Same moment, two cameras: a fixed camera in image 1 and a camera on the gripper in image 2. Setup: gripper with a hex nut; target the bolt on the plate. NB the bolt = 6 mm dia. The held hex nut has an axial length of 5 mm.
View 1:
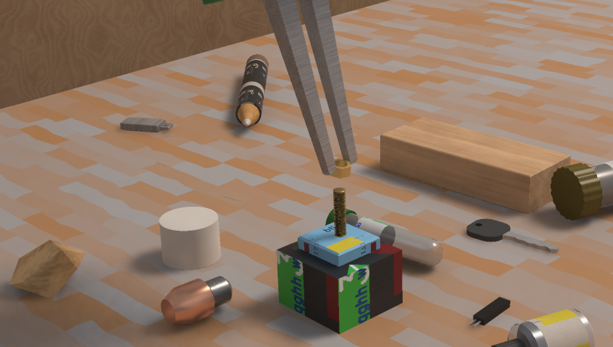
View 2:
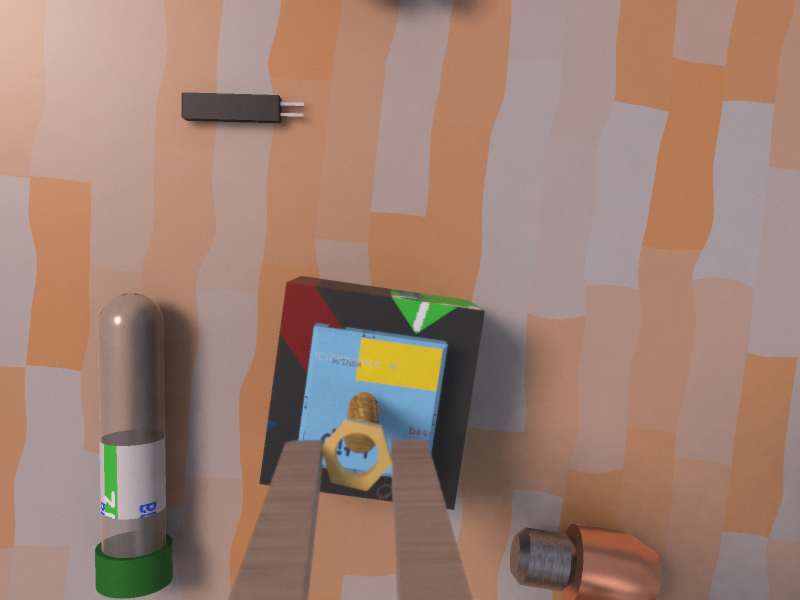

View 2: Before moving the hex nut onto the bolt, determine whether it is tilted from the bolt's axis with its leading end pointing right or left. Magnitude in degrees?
Right, 2°
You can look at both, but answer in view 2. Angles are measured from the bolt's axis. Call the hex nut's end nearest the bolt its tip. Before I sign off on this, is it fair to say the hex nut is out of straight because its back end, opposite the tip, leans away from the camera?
No
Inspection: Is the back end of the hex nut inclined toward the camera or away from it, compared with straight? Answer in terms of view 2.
The back end is inclined 9° toward the camera.
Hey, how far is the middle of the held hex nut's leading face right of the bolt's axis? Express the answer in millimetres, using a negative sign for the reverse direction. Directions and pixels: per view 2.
-0.2
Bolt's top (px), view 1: x=339, y=189
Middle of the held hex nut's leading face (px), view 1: x=339, y=173
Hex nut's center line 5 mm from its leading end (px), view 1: x=340, y=163
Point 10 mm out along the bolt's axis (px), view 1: x=338, y=169
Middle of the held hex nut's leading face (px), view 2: x=357, y=450
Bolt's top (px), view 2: x=360, y=437
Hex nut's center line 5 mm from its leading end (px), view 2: x=356, y=455
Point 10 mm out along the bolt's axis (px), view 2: x=358, y=454
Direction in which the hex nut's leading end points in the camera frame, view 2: [-0.01, 0.07, 1.00]
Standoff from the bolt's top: 8.2 mm
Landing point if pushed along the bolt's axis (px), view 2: x=359, y=437
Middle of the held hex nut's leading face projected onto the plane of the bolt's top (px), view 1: x=339, y=189
